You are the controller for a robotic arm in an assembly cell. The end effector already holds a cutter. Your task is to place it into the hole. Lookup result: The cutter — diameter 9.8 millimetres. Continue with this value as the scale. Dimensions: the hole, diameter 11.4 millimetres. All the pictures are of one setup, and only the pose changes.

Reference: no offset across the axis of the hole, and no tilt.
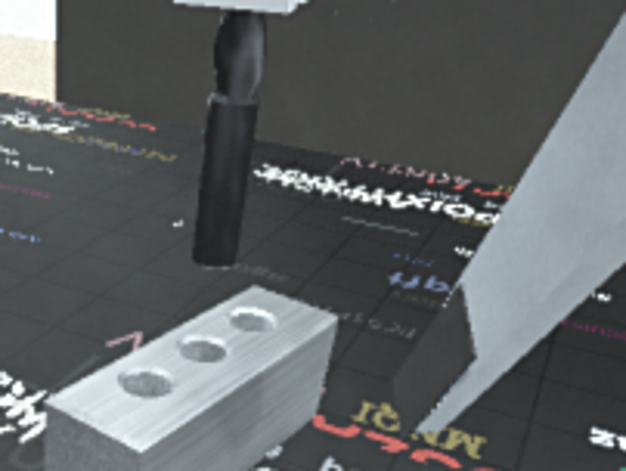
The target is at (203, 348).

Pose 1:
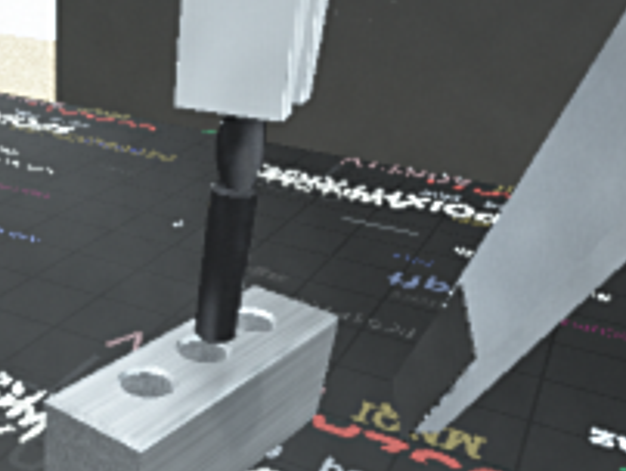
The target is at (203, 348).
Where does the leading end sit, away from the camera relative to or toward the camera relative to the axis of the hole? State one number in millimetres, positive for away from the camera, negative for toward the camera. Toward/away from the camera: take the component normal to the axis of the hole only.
-3.8

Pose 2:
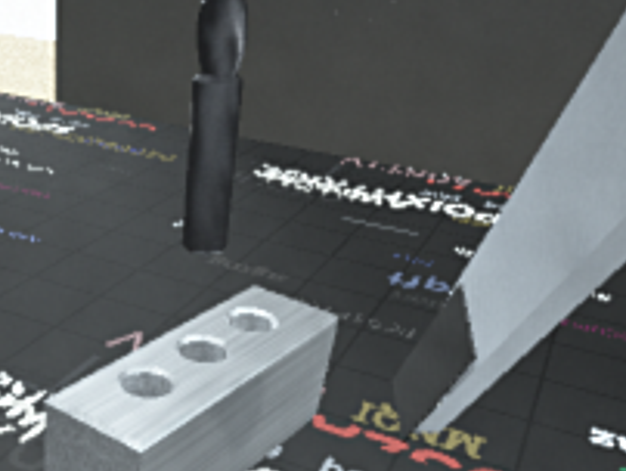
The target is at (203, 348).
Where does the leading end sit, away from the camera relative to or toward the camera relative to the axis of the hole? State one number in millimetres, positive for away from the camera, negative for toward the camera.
0.6

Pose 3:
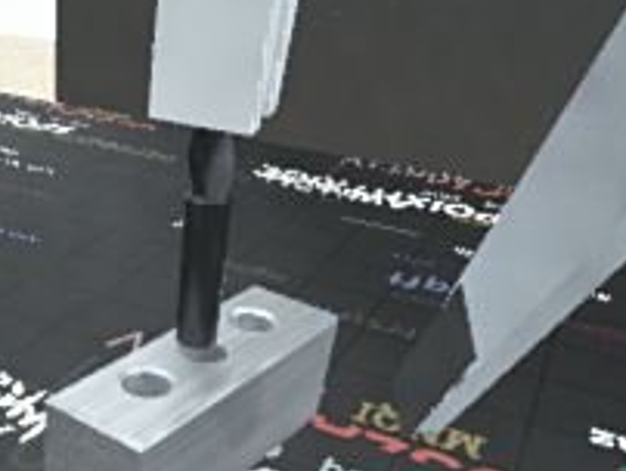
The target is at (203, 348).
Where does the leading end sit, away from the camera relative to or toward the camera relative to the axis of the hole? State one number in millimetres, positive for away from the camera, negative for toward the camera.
-1.4

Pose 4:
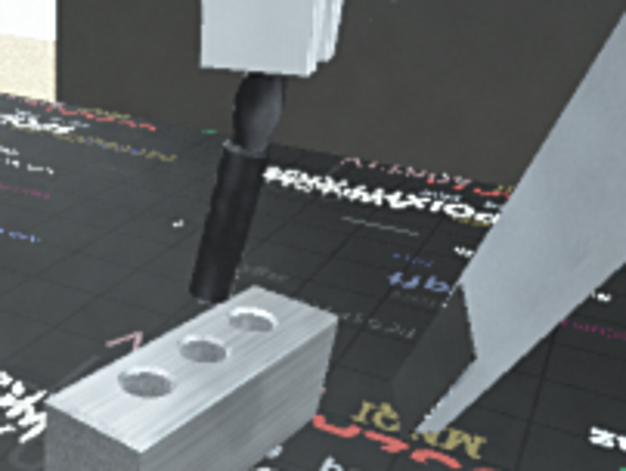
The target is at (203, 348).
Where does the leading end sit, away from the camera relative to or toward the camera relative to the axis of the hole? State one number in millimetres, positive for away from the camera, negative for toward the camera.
2.8

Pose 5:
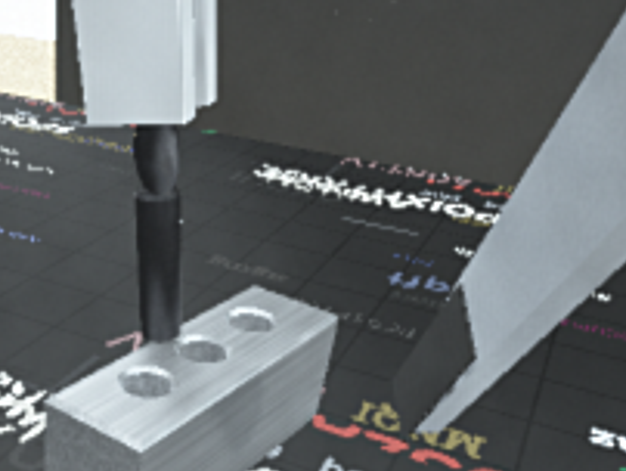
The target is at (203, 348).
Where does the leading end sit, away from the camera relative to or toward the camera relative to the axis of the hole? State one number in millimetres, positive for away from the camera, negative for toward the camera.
2.3

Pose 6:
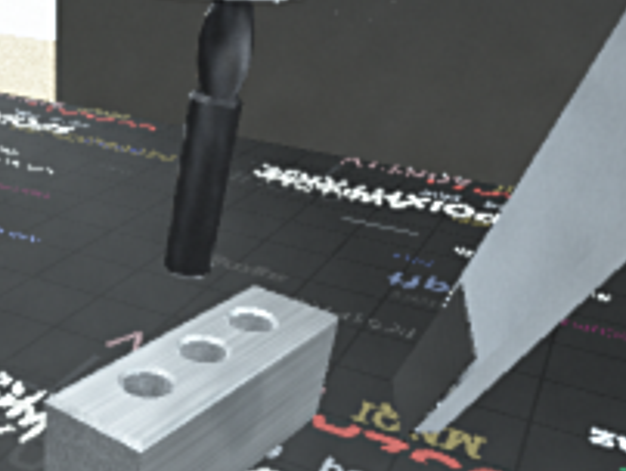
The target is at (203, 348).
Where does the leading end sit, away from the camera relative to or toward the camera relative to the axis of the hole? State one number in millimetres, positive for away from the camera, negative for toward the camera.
-10.3

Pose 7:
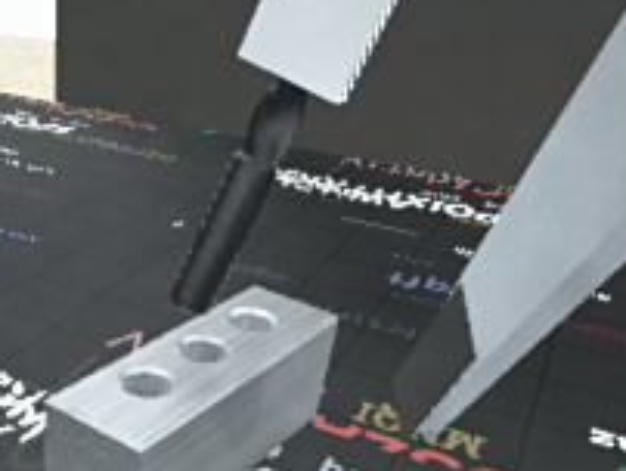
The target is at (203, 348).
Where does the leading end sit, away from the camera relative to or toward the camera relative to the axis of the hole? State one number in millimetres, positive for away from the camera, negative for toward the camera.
-2.5
